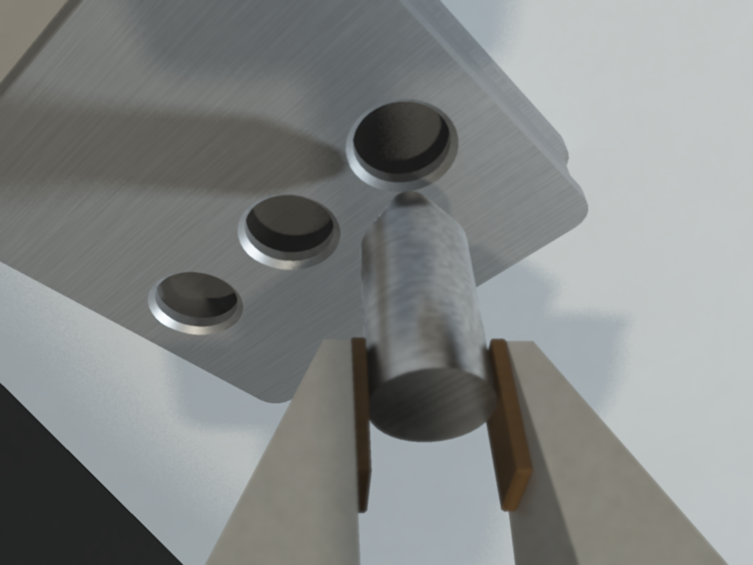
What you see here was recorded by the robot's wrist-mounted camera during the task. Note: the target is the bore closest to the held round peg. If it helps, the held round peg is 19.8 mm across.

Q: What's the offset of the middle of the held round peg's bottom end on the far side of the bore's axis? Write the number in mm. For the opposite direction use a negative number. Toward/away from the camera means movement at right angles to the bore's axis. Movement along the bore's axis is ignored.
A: 5
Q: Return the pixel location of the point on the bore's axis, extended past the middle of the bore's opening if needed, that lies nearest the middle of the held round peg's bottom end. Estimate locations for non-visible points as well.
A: (406, 187)
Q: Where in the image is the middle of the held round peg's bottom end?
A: (409, 207)
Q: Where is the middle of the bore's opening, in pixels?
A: (402, 148)
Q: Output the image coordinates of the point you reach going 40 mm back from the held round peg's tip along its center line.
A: (427, 371)
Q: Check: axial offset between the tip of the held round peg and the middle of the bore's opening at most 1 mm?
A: No
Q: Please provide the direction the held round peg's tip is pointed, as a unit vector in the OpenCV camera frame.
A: [-0.04, -0.71, 0.70]
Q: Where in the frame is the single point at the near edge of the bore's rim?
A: (397, 106)
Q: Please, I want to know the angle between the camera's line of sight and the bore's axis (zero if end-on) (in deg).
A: 36 deg
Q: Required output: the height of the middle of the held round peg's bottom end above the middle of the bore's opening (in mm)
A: 13 mm
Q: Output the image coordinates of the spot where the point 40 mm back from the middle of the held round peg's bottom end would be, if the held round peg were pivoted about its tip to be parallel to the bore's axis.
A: (427, 371)
